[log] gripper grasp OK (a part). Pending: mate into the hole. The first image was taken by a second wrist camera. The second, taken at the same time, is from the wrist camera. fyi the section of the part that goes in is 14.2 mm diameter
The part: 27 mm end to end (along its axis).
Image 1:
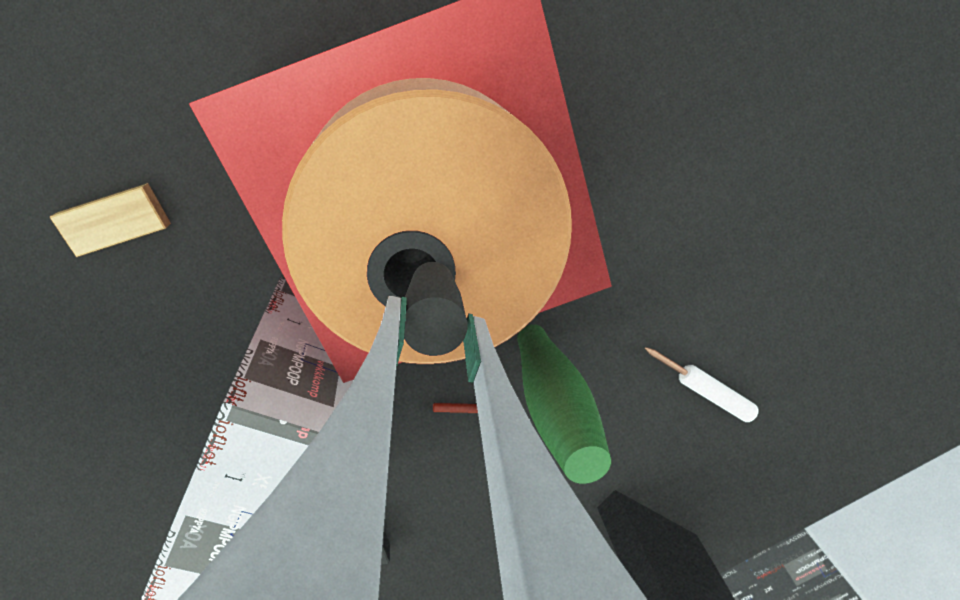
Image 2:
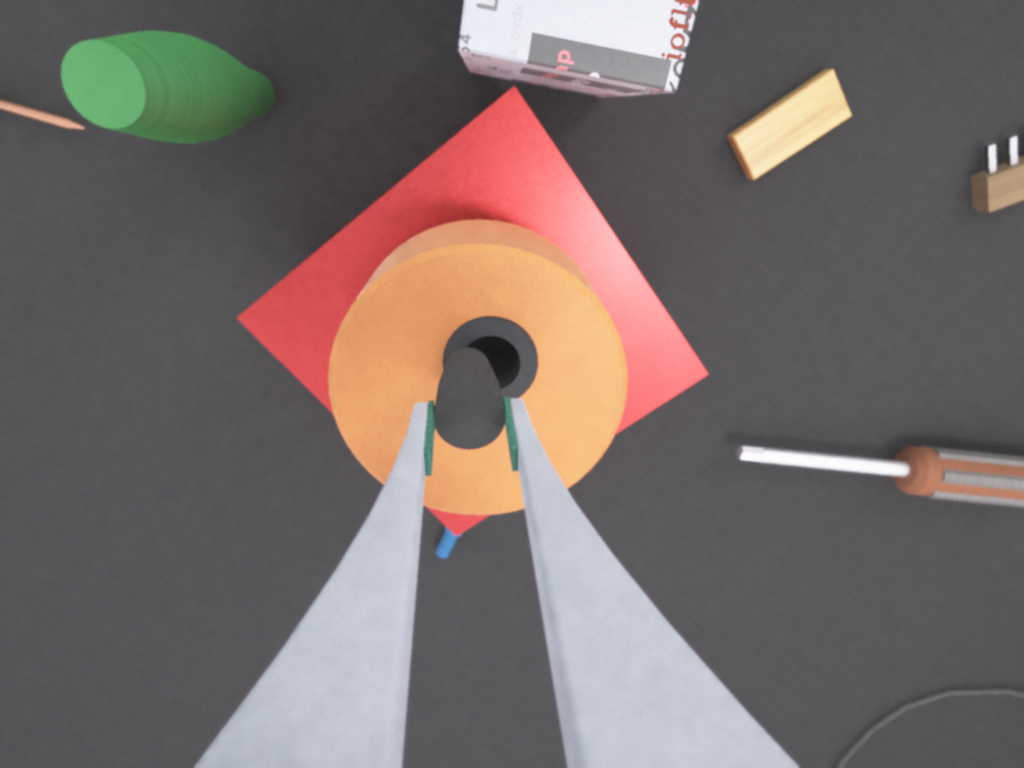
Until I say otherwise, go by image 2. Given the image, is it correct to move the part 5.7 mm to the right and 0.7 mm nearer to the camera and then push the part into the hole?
No. Swing the part's rear end 3 degrees to the left, pivoting on its tip. Then make that move, and slide it straight in.
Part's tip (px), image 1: [432, 280]
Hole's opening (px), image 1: [411, 274]
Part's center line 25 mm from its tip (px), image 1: [434, 323]
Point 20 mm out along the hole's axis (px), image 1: [414, 308]
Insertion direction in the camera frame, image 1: [-0.13, -0.43, 0.90]
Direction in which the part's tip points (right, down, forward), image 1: [-0.08, -0.41, 0.91]
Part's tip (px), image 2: [467, 367]
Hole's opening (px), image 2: [490, 363]
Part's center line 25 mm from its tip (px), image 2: [469, 414]
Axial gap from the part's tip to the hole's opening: 1.4 mm
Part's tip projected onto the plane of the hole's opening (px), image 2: [467, 365]
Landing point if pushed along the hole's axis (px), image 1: [432, 278]
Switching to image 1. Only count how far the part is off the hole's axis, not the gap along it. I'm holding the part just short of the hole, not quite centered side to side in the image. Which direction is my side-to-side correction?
Leftward.
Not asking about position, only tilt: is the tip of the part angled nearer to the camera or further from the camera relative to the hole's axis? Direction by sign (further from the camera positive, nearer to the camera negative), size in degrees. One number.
1
